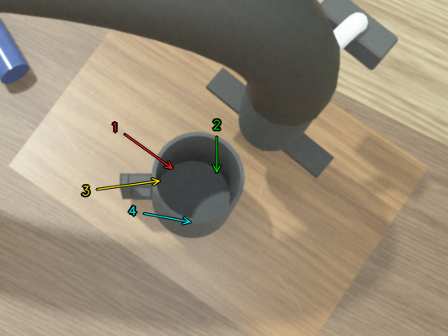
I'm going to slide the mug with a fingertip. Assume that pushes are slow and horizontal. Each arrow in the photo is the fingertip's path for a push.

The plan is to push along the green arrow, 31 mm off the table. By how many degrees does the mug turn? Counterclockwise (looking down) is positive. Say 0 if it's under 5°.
-17
